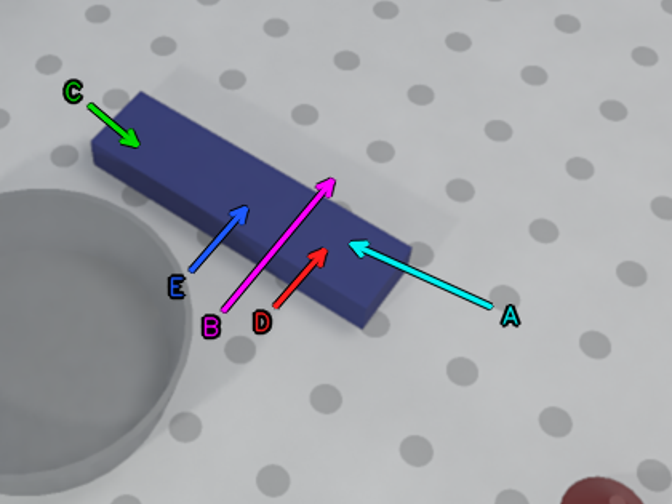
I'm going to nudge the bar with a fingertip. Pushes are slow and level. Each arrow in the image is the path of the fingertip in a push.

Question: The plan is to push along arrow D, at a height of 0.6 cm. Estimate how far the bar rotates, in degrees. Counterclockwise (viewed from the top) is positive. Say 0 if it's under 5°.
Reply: 19
